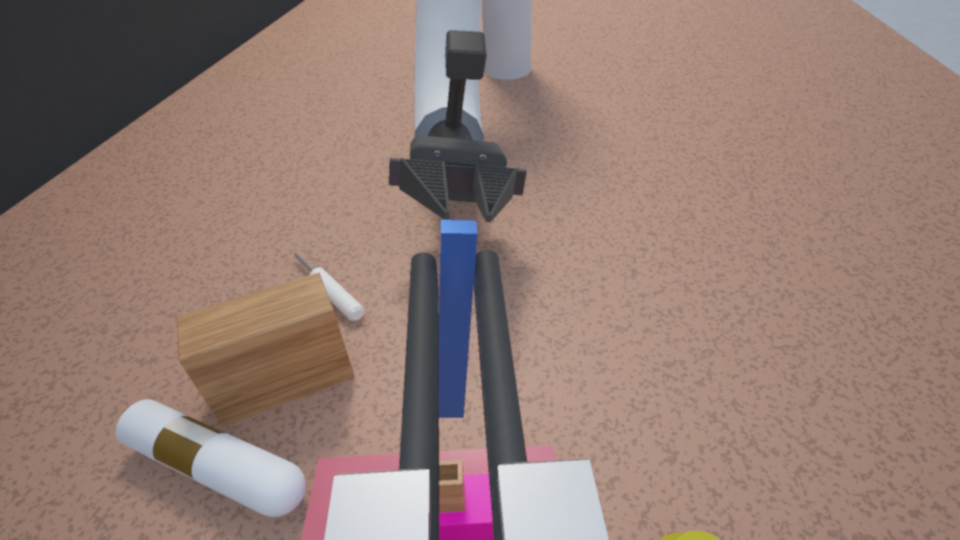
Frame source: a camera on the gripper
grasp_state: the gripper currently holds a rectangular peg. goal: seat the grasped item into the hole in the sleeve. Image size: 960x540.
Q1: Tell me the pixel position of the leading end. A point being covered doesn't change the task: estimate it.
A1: [450, 410]
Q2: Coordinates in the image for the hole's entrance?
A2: [445, 472]
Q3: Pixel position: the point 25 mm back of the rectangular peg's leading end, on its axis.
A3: [452, 364]
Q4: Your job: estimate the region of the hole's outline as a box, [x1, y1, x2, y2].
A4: [433, 463, 458, 481]
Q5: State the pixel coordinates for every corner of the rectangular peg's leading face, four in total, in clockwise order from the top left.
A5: [436, 403], [463, 403], [463, 417], [436, 418]
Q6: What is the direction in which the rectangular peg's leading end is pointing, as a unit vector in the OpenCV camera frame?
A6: [-0.07, 0.80, 0.59]
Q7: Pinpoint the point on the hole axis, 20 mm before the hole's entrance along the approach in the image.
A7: [441, 447]
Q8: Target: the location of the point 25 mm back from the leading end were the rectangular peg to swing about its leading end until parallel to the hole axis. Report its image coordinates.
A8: [444, 368]
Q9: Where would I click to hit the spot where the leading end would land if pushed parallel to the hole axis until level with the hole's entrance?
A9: [457, 469]
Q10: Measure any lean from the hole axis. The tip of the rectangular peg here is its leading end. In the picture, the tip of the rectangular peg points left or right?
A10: left
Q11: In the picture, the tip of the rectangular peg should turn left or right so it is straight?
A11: right
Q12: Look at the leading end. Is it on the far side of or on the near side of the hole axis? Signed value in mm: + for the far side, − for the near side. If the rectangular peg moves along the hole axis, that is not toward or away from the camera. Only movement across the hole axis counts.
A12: +0.3
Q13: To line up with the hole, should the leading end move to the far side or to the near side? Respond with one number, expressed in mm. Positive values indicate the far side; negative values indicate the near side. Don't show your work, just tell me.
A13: -0.3
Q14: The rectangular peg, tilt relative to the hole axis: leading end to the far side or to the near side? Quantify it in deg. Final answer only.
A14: 4° to the near side
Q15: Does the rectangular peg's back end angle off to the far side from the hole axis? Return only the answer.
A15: Yes
